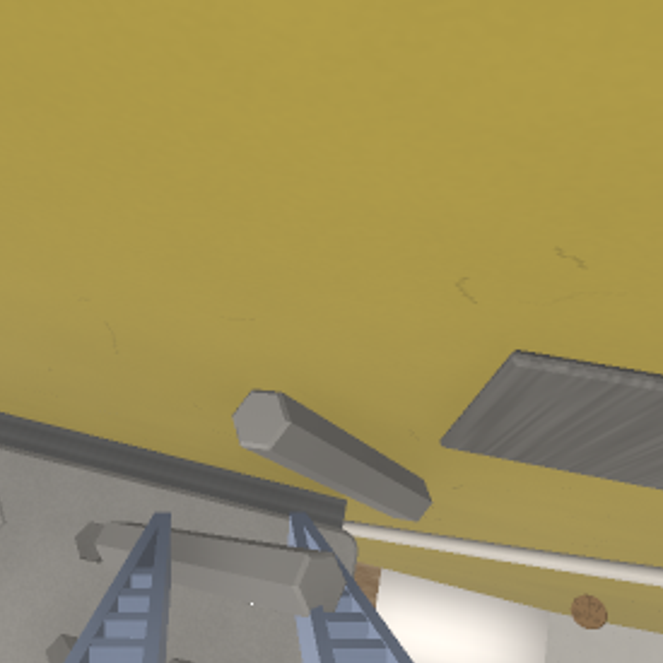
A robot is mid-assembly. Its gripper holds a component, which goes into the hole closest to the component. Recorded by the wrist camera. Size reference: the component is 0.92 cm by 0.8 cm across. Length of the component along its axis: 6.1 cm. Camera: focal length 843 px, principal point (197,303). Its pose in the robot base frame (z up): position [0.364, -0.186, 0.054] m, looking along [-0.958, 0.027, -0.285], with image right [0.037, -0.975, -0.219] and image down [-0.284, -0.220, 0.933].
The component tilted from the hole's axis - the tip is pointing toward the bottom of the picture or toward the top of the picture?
Up
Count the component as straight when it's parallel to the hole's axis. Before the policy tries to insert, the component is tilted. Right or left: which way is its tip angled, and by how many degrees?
Left, 19 degrees
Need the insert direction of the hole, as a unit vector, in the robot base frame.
[-0.98, 0.19, 0.00]
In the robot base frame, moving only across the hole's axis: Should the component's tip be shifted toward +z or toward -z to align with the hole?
+z
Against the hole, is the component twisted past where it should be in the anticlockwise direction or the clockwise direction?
anticlockwise
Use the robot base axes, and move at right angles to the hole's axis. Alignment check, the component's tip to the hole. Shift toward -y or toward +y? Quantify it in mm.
0 mm
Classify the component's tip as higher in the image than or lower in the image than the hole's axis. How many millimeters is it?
Higher, 1 mm
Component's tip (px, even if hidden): (115,543)
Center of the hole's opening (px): (95,542)
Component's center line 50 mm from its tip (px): (273,575)
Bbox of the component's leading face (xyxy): [97, 524, 132, 562]
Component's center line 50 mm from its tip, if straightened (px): (165,555)
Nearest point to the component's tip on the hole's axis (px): (112,547)
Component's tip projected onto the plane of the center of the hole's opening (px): (97,538)
